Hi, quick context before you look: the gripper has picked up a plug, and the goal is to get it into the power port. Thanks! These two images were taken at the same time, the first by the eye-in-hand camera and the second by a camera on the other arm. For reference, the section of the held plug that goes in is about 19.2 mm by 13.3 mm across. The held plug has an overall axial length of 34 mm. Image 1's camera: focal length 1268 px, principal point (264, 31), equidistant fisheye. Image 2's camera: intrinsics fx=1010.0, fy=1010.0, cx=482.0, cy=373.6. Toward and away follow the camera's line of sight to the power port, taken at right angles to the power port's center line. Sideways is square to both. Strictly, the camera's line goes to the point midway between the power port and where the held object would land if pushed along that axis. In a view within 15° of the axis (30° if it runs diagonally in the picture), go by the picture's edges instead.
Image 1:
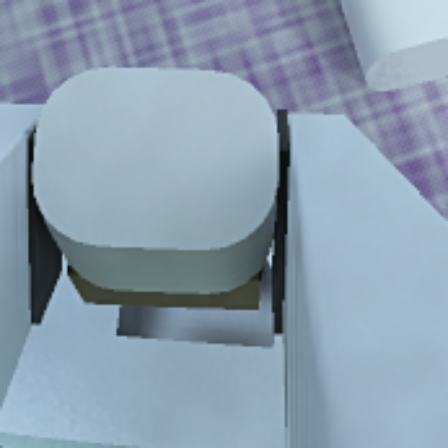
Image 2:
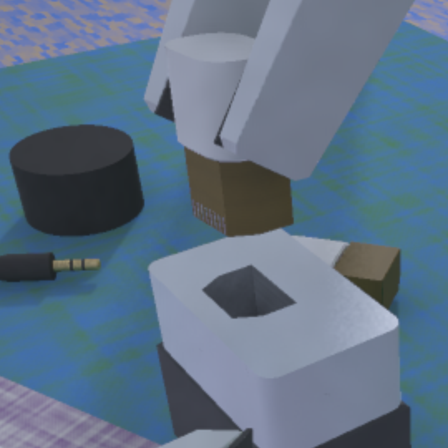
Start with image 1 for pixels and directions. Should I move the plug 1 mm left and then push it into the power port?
No. That move goes the wrong way. Tilt the plug's top 3° left and 5° farther from the camera, pivoting on its tip. Twist it 3° clockwise, as seen from its top. Shift the plug 1 mm right. Then push it straight in.

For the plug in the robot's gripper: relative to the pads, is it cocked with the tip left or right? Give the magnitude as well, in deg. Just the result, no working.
0°
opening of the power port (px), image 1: (199, 288)
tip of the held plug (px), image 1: (174, 249)
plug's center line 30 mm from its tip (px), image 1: (158, 170)
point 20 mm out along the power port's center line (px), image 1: (181, 241)
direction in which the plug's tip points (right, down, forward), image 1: [-0.02, 0.39, 0.92]
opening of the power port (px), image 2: (245, 293)
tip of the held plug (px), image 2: (239, 218)
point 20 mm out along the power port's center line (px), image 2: (234, 210)
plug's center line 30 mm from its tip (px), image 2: (222, 69)
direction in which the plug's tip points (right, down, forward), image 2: [-0.02, 0.85, 0.53]
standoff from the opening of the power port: 18 mm
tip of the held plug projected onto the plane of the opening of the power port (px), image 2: (249, 294)
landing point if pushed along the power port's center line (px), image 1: (191, 291)
